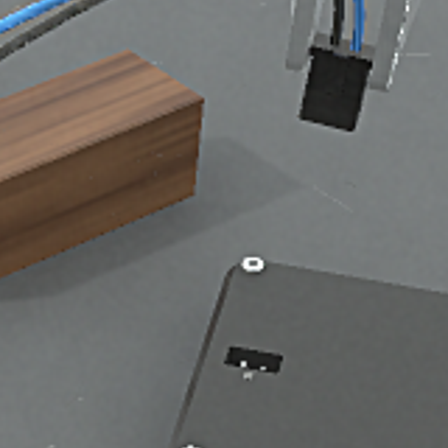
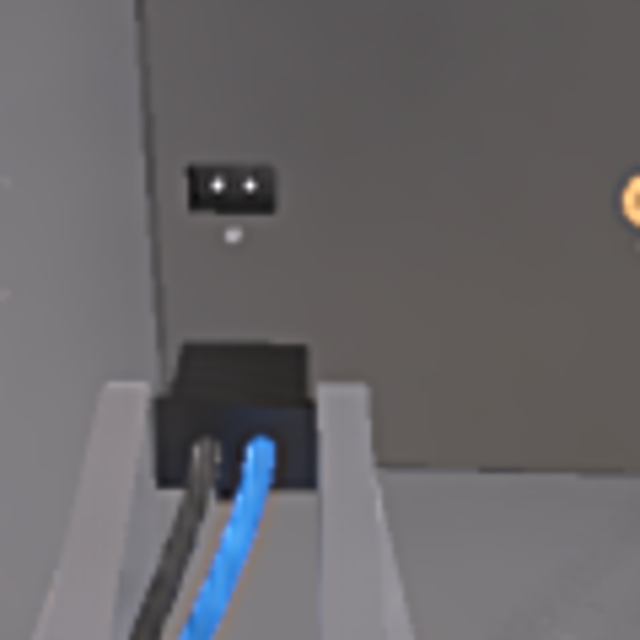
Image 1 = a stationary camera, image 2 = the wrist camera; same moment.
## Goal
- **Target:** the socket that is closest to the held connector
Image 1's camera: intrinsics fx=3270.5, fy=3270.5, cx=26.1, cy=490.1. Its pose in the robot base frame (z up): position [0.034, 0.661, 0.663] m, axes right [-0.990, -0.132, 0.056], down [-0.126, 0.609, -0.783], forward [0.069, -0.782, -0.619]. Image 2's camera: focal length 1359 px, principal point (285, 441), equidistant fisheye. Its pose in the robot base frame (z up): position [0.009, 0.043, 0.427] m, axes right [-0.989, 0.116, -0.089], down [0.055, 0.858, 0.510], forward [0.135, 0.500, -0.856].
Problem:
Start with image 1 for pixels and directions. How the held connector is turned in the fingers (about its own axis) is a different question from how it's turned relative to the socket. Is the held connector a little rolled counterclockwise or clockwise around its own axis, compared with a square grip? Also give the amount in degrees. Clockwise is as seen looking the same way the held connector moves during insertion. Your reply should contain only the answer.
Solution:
1 degree clockwise
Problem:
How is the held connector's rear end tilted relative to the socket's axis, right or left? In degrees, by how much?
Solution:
5 degrees right
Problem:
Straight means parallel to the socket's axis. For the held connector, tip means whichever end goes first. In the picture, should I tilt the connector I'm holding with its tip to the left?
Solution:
No
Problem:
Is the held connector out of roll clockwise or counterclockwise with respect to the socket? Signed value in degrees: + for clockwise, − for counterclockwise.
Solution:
+2
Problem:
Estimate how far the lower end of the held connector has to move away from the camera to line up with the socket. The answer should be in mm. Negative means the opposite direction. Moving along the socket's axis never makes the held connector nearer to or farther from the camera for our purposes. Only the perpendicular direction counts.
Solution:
-2.9
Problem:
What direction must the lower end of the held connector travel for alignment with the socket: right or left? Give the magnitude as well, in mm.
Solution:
8.9 mm left
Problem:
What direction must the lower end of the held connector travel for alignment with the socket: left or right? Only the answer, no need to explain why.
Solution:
left
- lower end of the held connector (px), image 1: (328, 119)
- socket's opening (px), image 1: (253, 359)
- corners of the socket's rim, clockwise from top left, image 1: (229, 345), (283, 355), (278, 374), (223, 364)
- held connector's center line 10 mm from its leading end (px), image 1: (338, 74)
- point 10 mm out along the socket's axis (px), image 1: (258, 320)
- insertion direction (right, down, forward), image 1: [-0.06, 0.78, 0.62]
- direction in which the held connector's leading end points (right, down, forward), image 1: [-0.16, 0.84, 0.53]
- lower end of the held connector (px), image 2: (244, 376)
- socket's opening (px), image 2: (231, 189)
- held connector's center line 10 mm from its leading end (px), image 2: (238, 419)
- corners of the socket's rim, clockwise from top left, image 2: (186, 164), (275, 164), (276, 214), (188, 213)
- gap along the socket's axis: 58.4 mm
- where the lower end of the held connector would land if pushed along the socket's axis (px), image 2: (297, 162)
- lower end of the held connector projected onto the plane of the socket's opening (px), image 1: (296, 357)
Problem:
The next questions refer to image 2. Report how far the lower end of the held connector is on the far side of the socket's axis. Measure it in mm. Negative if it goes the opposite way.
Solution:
-6.1
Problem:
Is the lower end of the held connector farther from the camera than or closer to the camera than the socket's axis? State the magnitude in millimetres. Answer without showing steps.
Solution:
6.1 mm closer
